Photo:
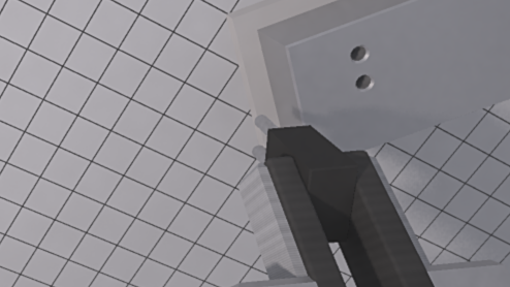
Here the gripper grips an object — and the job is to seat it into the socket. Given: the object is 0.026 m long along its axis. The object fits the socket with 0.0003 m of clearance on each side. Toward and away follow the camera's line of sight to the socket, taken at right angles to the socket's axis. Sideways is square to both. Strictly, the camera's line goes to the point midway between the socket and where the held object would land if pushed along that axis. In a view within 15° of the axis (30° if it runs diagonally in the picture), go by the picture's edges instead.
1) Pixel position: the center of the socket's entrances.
(362, 68)

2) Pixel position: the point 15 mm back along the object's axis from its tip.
(296, 173)

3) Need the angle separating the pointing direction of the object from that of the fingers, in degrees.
36.9

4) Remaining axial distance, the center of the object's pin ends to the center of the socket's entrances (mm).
5.9 mm

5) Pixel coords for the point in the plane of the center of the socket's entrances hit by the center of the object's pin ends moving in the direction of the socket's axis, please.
(247, 123)

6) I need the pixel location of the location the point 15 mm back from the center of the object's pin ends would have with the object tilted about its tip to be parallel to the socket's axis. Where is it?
(298, 173)

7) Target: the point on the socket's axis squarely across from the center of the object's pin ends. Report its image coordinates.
(380, 78)

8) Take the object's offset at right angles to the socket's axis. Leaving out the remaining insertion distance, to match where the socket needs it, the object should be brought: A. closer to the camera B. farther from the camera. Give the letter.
B

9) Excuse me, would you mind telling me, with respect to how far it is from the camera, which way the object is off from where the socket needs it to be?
Too near the camera

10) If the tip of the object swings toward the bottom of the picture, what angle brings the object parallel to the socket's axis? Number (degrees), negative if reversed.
1.0

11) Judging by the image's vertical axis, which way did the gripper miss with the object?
Down

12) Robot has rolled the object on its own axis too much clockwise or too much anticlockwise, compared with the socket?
clockwise

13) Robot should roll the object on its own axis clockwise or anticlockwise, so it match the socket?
anticlockwise

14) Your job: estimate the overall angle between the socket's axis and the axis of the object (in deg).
1.2
